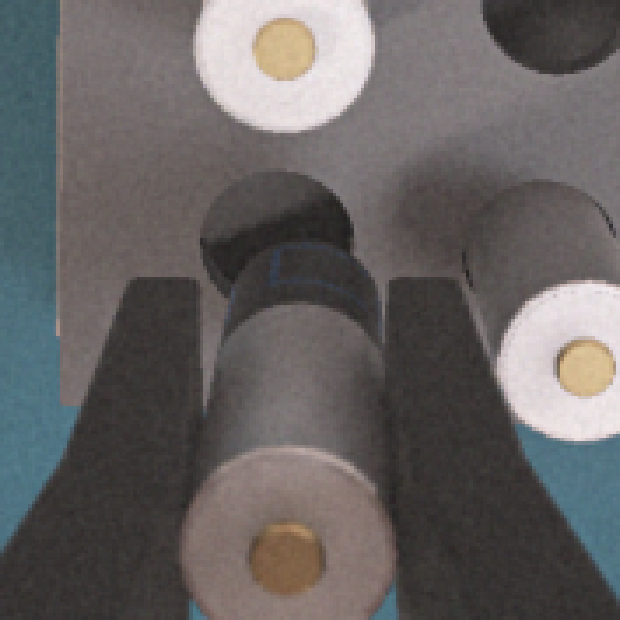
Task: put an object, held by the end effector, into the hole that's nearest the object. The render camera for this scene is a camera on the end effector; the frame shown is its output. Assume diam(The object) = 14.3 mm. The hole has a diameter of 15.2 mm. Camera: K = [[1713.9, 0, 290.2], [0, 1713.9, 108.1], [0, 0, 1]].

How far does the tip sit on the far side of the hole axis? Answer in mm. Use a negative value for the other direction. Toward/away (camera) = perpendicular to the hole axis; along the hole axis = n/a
3.3
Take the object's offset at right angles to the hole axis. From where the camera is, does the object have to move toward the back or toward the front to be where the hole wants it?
front
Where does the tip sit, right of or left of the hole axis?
Right
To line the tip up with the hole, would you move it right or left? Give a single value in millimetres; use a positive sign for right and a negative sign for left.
-2.8
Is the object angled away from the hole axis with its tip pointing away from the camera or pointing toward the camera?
Away
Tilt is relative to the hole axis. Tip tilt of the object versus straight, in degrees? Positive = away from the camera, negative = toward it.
+3°
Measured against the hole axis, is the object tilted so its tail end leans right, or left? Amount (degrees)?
Left, 1°
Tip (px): (305, 312)
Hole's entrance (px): (277, 244)
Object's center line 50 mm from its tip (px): (287, 554)
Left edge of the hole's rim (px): (200, 242)
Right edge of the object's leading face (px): (382, 314)
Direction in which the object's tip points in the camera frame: [0.03, -0.19, 0.98]
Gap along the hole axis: 9.4 mm
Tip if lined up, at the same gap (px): (276, 277)
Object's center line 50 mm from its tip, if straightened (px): (304, 594)
